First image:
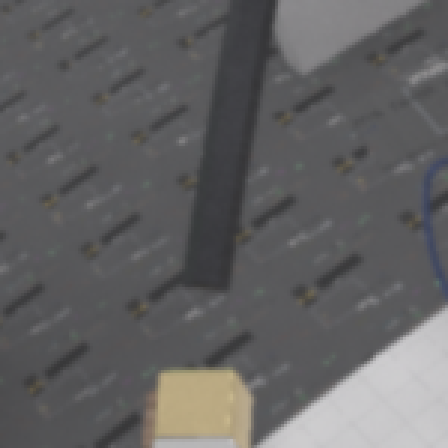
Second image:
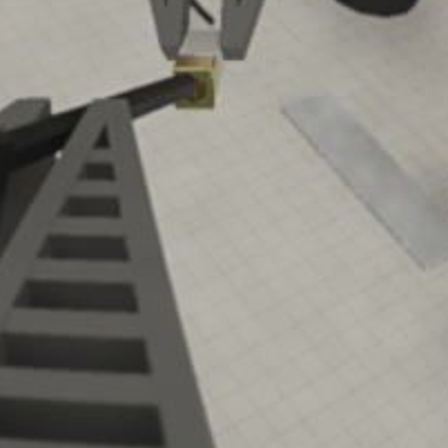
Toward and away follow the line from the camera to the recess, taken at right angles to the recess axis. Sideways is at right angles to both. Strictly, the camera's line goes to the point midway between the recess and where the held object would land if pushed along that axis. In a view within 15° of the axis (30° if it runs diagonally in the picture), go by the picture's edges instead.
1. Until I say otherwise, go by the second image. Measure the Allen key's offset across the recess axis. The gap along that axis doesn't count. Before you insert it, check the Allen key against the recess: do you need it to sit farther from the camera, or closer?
Farther
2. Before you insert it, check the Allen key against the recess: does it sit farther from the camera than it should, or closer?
Closer
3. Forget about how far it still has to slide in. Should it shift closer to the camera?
No
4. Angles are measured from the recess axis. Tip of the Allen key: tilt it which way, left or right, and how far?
13.0° to the left
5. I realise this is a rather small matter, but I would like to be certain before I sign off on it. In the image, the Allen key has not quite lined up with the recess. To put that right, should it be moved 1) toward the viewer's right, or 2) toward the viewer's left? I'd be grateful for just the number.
1
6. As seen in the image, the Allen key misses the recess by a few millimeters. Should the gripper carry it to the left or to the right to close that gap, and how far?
To the right, 2 mm
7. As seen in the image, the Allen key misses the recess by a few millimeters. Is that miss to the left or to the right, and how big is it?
To the left, 2 mm
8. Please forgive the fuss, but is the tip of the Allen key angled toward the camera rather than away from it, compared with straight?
No
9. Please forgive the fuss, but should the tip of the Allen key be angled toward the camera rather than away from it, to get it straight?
Yes
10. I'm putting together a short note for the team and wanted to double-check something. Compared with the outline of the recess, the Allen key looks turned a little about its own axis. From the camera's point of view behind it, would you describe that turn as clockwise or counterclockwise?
Clockwise
